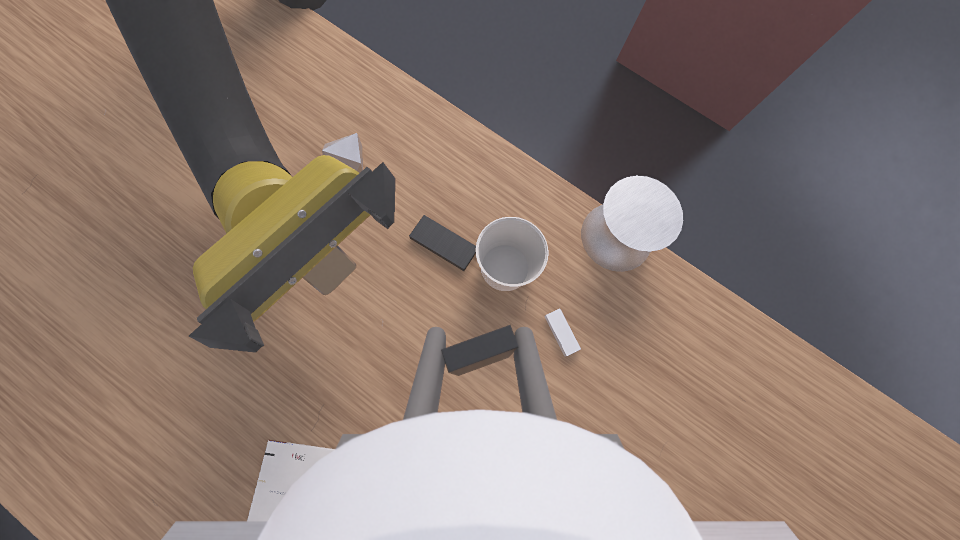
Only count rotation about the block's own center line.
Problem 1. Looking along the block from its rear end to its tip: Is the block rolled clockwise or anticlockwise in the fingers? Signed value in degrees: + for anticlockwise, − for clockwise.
20
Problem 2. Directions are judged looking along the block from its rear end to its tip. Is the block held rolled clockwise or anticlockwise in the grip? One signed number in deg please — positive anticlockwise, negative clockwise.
20
